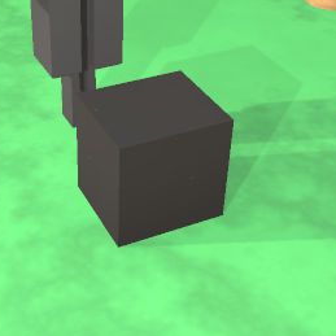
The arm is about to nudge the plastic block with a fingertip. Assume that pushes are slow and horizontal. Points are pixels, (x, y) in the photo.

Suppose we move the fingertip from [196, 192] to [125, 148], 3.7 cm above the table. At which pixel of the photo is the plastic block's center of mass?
[150, 155]

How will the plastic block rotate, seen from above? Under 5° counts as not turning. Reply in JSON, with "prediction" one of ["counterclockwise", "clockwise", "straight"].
{"prediction": "clockwise"}
